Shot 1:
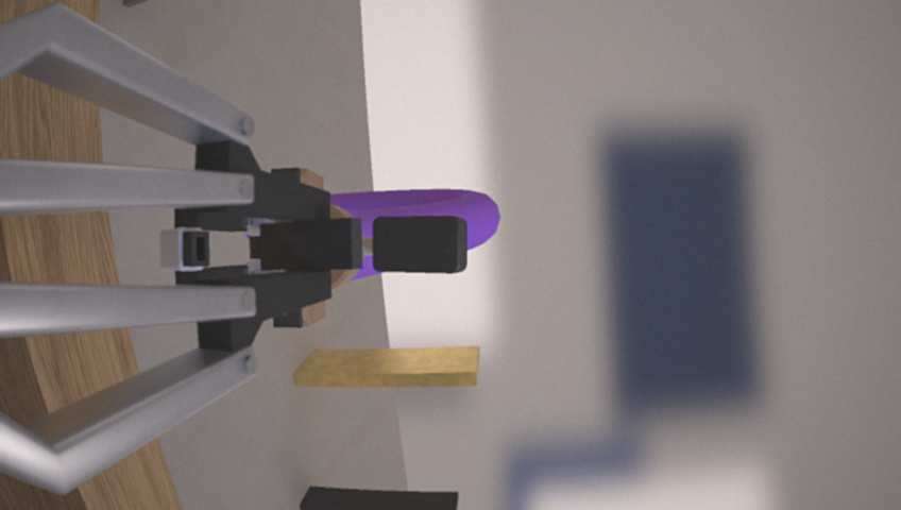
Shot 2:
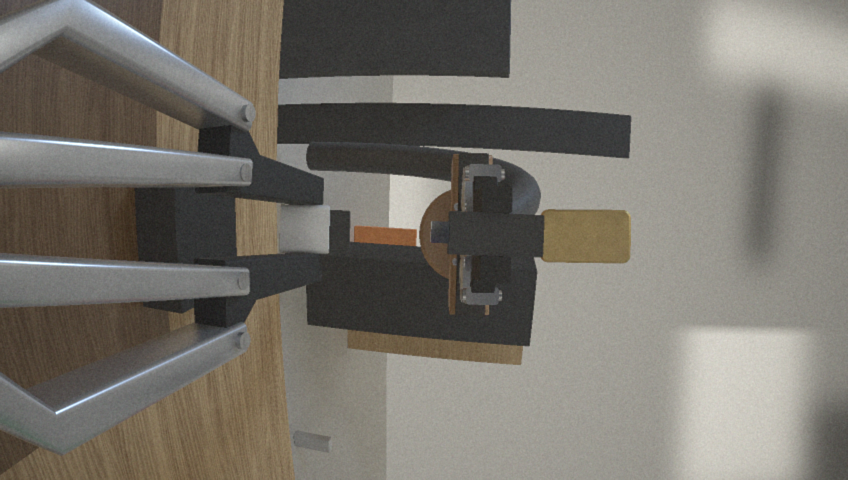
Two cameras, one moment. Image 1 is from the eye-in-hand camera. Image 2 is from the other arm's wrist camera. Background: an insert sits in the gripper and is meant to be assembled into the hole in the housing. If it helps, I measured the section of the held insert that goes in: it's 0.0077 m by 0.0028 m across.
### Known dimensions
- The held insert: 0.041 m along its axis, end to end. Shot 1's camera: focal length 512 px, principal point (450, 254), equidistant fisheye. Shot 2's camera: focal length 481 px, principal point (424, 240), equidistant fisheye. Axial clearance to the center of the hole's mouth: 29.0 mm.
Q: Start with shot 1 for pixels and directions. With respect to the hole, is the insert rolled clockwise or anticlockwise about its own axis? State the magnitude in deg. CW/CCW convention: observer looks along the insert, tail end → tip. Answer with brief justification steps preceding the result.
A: Across its tip, its midline runs from (251, 236) to (252, 259)
Matched to the hole, that would run from (251, 236) to (252, 259)
So it's rolled about 0°
Final answer: 0°

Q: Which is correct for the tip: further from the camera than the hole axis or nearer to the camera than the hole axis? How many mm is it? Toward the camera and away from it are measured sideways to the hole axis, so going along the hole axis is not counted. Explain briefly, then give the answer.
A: Shot 1: tip at (251, 247), hole at (200, 248)
Shot 2: tip at (430, 231), hole at (348, 230)
Let g be the gap along the axis, d the offset away from shot 1's camera, and s the offset downward in shot 1
s ≈ 0.0 mm
In shot 1 it looks 17.5 mm out along the axis: 0.52 g + 0.85 d = 17.5
In shot 2 it looks 29.1 mm out along the axis: 0.99 g + 0.12 d = 29.1
Solving: g = 29.1 mm, d = 2.8 mm
Final answer: 2.8 mm further

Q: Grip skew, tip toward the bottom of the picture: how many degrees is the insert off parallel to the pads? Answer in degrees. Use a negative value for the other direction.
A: 1

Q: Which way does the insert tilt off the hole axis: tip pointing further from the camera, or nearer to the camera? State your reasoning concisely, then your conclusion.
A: If it were straight, the insert would be seen about 37° from end-on
It's seen about 50° from end-on
Its tail end leans 50 - 37 = 13° further from the camera, so its tip points nearer to the camera
Final answer: nearer

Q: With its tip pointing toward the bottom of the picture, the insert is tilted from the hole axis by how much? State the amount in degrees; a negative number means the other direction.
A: 1

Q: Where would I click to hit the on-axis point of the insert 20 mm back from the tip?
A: (299, 245)

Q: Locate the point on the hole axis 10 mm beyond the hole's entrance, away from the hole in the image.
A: (214, 248)

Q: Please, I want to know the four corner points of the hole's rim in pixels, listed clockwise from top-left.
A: (196, 236), (205, 236), (205, 260), (196, 260)

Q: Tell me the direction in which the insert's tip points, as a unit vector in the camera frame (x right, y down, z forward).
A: [-0.95, 0.02, 0.30]

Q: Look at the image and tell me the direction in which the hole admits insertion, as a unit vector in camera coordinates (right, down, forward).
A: [-0.86, 0.00, 0.51]

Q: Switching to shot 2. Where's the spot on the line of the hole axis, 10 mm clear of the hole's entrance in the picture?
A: (377, 230)

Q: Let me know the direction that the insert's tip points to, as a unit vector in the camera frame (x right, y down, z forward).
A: [-1.00, -0.04, -0.04]

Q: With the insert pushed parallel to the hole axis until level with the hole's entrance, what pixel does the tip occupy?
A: (349, 229)

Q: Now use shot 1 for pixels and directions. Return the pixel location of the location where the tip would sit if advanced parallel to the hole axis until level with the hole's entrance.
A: (207, 248)
